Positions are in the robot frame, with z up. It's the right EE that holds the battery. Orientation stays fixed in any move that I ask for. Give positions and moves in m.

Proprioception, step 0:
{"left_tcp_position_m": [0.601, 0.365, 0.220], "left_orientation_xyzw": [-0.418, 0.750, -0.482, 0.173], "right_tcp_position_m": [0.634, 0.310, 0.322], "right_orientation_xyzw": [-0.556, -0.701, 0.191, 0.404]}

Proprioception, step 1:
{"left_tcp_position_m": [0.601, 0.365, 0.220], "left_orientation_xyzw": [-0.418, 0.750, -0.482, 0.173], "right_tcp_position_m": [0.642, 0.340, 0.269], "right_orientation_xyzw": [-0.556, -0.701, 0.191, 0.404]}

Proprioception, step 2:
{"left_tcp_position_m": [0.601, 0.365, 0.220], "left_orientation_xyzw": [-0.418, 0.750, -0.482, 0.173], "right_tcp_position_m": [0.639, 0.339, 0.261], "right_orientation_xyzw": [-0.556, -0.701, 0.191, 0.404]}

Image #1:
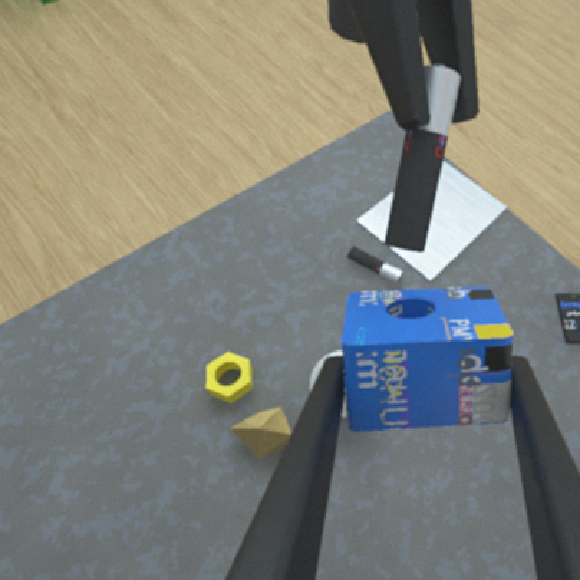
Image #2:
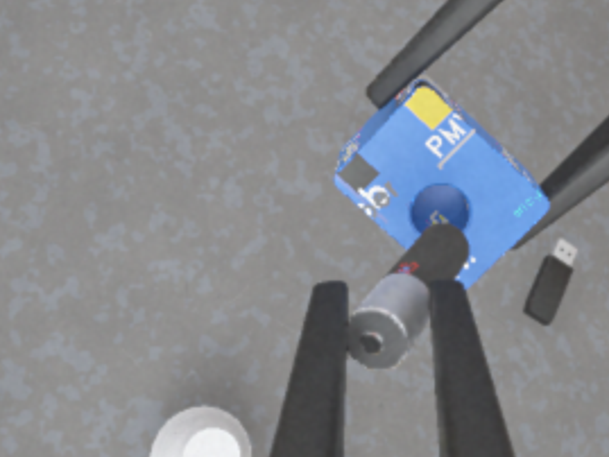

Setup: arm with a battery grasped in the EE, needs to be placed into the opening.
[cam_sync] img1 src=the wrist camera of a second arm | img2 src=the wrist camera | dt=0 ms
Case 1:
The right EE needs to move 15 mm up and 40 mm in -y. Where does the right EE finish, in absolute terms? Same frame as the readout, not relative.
[0.639, 0.299, 0.276]

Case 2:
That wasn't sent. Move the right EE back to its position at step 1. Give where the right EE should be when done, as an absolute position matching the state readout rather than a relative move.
[0.642, 0.340, 0.269]
